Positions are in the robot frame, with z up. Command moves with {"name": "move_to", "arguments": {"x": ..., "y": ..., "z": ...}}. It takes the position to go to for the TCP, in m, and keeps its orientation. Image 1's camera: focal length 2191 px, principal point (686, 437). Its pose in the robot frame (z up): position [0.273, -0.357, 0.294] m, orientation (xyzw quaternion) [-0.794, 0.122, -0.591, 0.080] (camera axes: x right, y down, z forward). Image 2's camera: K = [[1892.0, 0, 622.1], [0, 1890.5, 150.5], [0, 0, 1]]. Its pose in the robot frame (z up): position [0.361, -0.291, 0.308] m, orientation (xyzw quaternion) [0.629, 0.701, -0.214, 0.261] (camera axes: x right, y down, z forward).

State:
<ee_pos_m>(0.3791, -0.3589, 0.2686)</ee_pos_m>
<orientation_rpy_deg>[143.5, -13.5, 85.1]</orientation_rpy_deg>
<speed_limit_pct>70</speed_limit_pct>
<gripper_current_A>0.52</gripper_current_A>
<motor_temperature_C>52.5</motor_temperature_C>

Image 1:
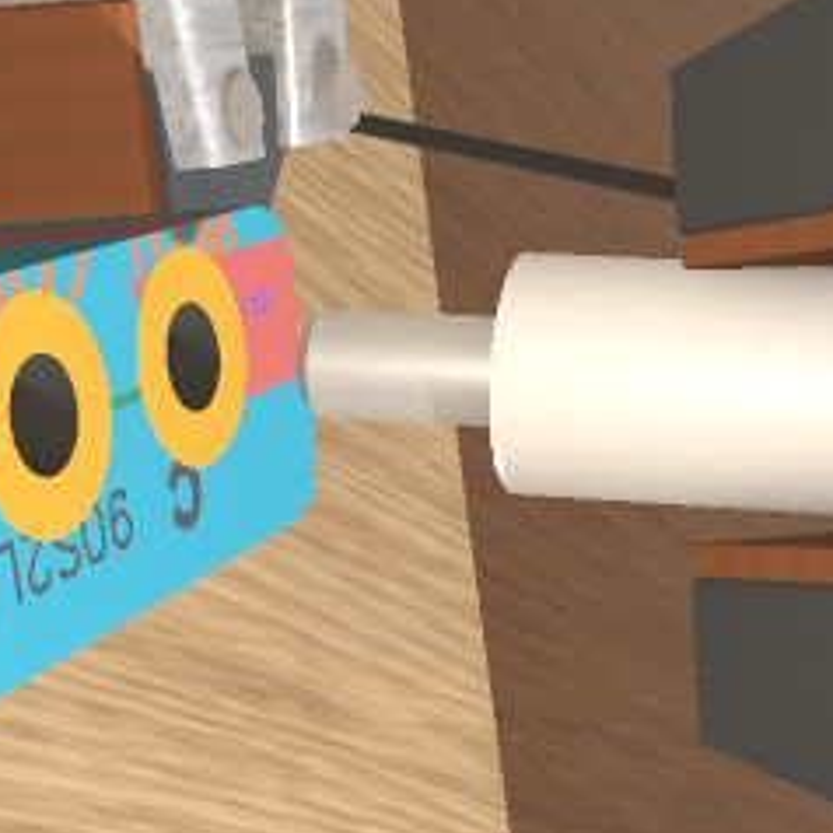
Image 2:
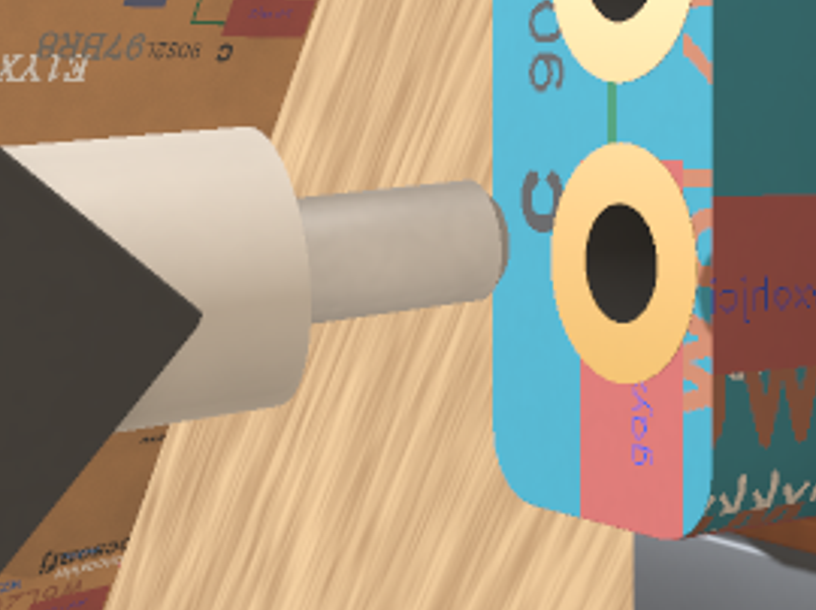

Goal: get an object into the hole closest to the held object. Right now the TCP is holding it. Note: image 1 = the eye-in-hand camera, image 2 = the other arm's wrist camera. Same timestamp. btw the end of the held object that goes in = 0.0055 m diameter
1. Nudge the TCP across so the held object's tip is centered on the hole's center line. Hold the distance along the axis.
{"name": "move_to", "arguments": {"x": 0.3804, "y": -0.3584, "z": 0.2687}}
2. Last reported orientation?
[143.5, -13.5, 85.1]
